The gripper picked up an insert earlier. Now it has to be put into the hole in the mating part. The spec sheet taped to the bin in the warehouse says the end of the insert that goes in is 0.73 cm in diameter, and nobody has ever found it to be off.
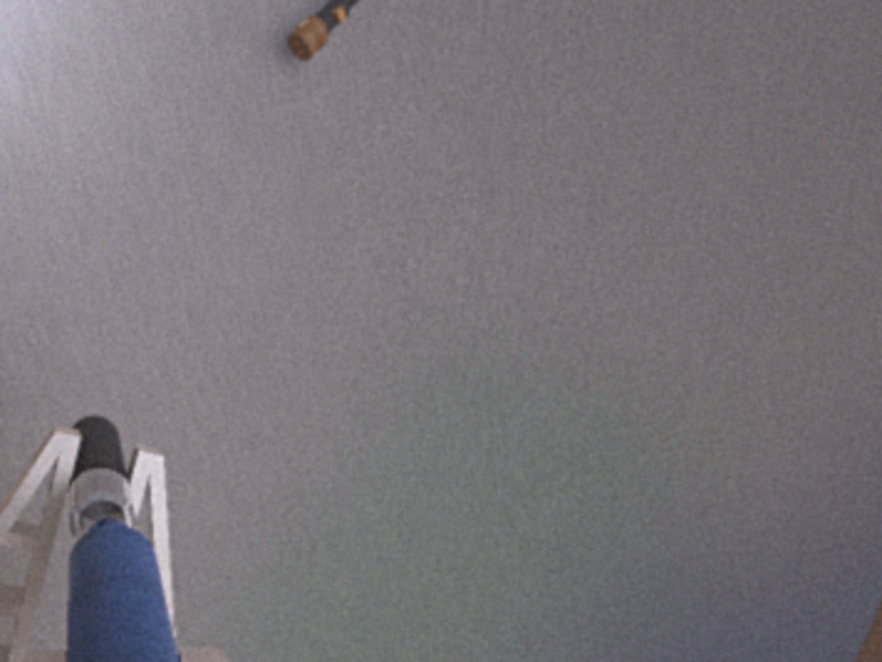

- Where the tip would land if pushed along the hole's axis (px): (108, 526)

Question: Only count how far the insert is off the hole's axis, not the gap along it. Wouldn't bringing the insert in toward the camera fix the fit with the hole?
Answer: Yes

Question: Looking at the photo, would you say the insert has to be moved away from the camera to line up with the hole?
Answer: No
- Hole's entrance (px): (102, 521)
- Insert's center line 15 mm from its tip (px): (115, 592)

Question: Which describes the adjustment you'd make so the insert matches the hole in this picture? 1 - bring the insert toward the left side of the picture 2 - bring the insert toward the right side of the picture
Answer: 1

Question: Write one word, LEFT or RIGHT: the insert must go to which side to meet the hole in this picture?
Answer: LEFT
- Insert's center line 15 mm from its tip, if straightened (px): (116, 592)
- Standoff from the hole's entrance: 3.6 mm
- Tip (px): (110, 537)

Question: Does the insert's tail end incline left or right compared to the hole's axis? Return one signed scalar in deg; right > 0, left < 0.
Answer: -1
